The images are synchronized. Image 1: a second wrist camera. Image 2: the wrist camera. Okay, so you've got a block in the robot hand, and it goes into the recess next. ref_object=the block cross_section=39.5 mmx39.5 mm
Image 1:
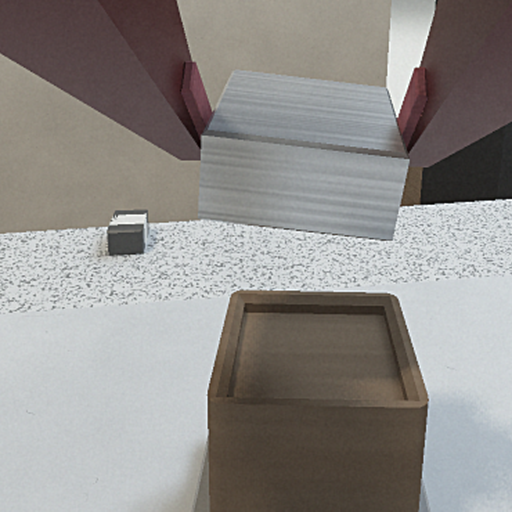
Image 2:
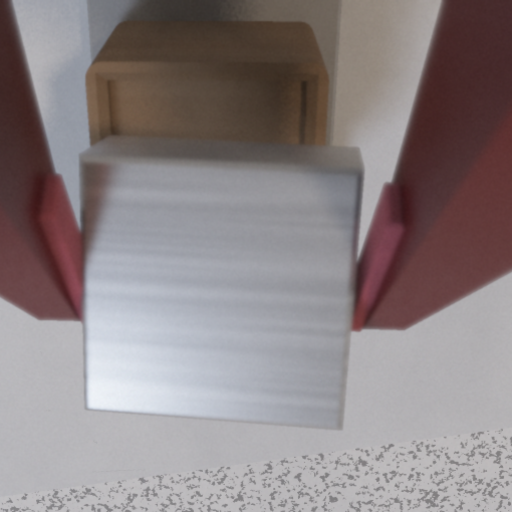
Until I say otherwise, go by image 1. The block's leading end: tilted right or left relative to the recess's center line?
Left
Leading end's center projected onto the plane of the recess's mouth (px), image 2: (232, 171)
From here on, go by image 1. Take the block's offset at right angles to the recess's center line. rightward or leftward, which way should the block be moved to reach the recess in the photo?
rightward
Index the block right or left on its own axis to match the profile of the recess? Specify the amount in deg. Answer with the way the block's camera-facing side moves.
Right, 1 degree
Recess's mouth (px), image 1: (316, 339)
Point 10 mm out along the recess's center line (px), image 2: (205, 196)
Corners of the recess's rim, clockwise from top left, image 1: (244, 296), (384, 299), (409, 394), (226, 391)
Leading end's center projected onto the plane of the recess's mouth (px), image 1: (295, 342)
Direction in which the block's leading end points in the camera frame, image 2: [0.11, -0.31, 0.94]
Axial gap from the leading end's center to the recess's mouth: 41.5 mm
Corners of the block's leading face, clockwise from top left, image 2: (117, 140), (353, 151), (335, 372), (118, 356)
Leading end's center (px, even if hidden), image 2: (229, 259)
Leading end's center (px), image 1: (298, 185)
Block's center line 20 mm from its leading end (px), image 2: (214, 298)
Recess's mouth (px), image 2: (207, 178)
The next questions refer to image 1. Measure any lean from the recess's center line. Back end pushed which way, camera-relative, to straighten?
Away from the camera.
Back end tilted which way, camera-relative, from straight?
Toward the camera.
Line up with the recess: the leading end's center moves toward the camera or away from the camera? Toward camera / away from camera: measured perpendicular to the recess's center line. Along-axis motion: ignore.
Away
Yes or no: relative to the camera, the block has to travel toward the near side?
No
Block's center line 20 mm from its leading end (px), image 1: (308, 106)
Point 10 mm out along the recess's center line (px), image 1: (317, 303)
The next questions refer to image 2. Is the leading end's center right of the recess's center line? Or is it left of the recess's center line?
Right
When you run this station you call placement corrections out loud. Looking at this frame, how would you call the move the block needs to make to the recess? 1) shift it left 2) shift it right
1
